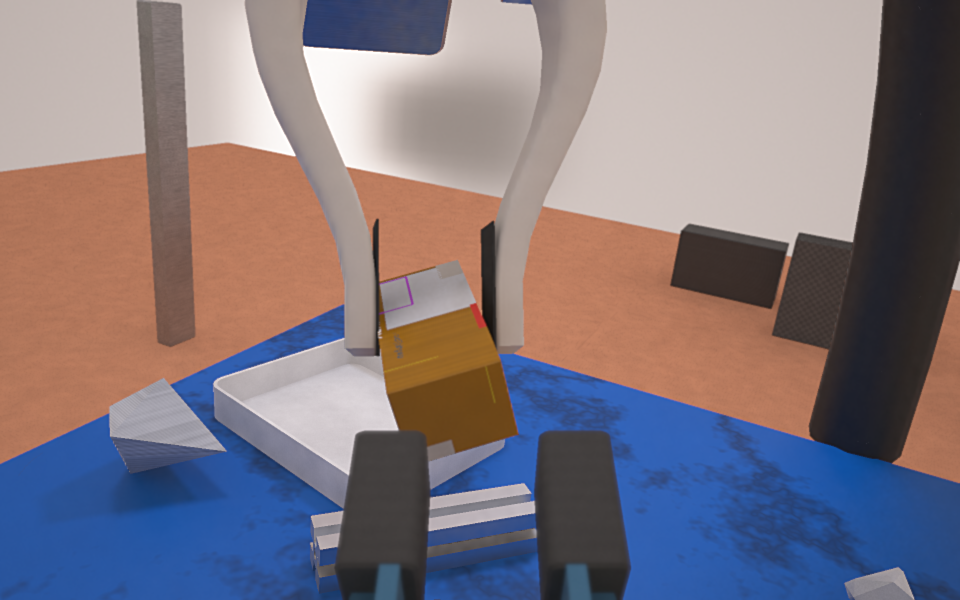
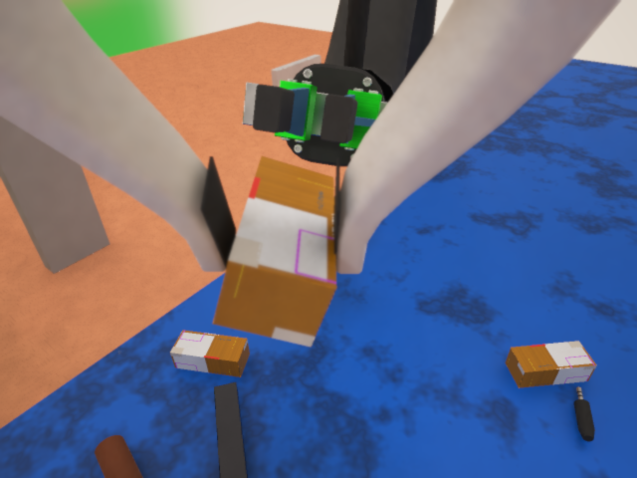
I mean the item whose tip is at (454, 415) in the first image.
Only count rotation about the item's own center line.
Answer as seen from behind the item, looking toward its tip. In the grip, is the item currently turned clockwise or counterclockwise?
Clockwise
